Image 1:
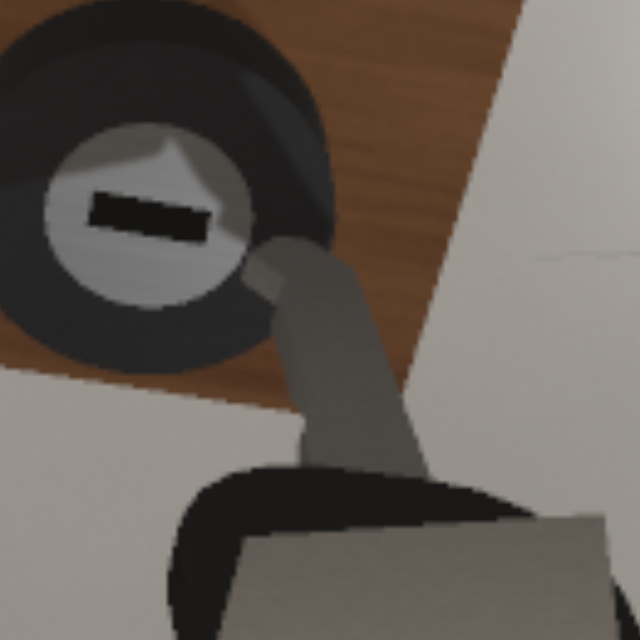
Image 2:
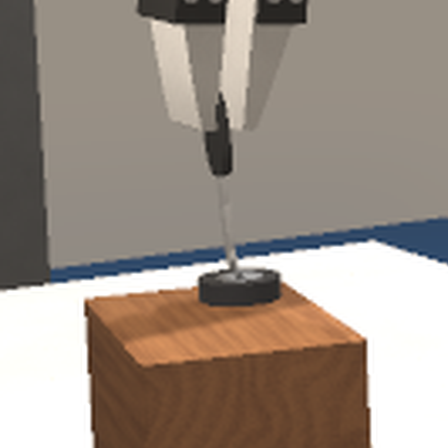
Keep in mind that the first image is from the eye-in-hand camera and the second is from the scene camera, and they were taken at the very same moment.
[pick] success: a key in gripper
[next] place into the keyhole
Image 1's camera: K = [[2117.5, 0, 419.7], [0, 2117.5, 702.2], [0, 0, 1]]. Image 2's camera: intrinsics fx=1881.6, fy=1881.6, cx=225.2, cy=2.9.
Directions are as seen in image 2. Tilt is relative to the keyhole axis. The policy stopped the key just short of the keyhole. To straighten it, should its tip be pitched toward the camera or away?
Its tip should be pitched away from the camera.
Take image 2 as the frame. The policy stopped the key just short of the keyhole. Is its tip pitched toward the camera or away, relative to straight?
Its tip is pitched toward the camera.
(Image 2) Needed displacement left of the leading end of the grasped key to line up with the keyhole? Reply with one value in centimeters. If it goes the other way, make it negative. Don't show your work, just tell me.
-0.2
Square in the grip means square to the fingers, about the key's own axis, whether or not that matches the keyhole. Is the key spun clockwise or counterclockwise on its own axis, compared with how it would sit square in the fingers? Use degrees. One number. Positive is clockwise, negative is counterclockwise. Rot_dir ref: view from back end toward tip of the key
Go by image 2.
23
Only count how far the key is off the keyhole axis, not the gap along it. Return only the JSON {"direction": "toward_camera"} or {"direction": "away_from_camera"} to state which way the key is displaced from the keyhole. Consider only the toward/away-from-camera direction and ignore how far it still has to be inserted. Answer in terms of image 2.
{"direction": "away_from_camera"}
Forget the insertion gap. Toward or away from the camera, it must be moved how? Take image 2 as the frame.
Toward the camera
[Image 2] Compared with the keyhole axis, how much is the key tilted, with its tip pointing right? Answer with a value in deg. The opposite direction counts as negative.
4
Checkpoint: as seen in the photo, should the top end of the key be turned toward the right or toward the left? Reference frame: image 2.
right
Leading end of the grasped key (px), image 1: [290, 251]
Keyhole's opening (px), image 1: [149, 218]
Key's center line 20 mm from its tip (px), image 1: [346, 424]
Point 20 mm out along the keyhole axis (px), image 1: [156, 400]
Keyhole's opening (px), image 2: [239, 276]
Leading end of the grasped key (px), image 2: [232, 269]
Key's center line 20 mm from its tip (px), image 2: [224, 200]
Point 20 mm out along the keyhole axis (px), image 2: [235, 206]
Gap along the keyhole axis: 0.0 cm
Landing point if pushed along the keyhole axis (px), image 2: [232, 270]
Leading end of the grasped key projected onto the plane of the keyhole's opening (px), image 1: [289, 249]
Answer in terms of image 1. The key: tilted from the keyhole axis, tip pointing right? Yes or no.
No
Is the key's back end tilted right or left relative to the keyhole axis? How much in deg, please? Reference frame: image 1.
Right, 5 degrees
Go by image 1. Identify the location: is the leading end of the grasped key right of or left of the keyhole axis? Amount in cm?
Right, 0.9 cm
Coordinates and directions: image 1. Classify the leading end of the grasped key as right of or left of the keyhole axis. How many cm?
Right, 0.9 cm
